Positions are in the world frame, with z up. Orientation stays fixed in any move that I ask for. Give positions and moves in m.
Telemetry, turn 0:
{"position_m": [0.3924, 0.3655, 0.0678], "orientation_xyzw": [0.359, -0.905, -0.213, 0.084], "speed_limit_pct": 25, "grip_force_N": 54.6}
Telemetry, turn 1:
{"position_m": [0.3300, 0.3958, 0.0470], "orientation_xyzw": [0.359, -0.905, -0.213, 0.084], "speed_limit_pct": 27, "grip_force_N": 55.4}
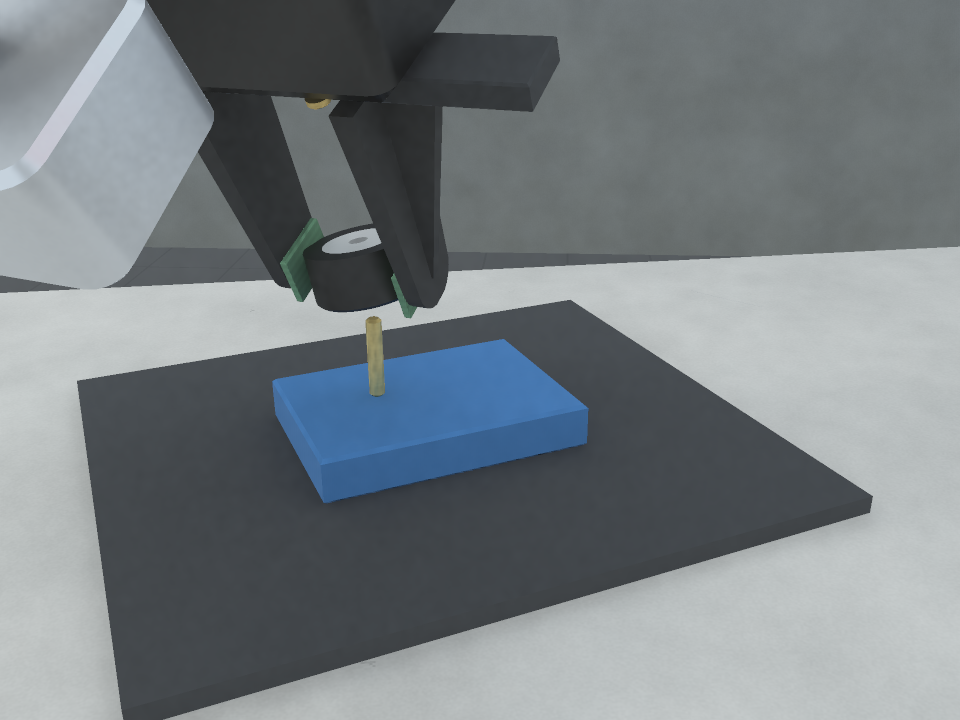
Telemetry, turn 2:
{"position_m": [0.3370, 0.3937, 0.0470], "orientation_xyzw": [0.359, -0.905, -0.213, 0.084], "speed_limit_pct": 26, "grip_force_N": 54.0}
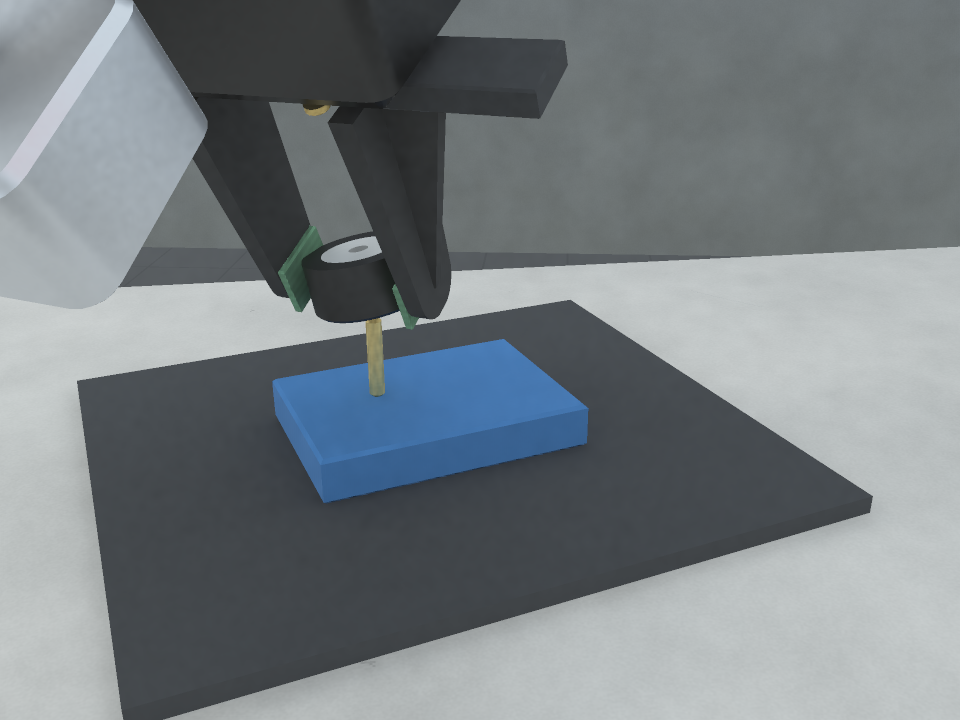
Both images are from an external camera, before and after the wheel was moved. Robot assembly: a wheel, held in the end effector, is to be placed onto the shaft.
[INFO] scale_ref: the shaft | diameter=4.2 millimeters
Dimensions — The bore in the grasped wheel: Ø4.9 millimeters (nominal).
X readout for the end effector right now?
0.3370 m
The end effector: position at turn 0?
[0.3924, 0.3655, 0.0678]
